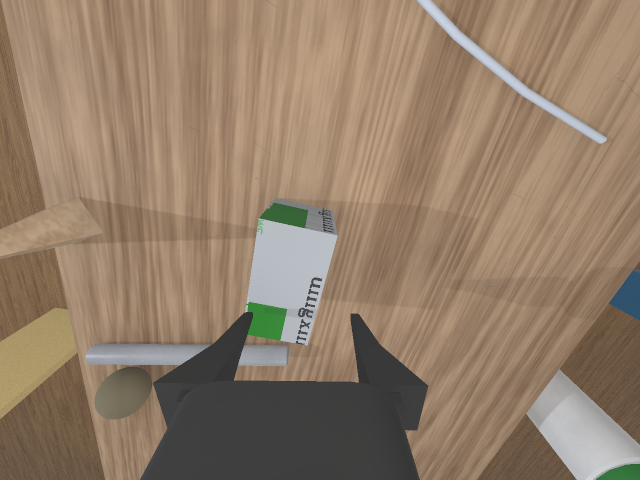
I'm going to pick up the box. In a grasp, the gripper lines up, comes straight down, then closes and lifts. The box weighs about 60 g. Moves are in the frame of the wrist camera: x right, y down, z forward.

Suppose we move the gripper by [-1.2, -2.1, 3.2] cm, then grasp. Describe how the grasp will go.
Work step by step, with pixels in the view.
Open fingertips: [249, 275] and [330, 276]
Their height above the table: 2.6 cm
Way in: clear.
The fingers overlap it by 3.3 cm from their tips.
Width at the pads: 5.0 cm
Once gripped, the pads press on it about 10° from head-on.
Weight: about 60 g
Center of mass: [290, 267], 0.9 cm horizontally from the middle of where it's gripped
The pads can hold that.
Answer: It's held firmly, and lifts cleanly.
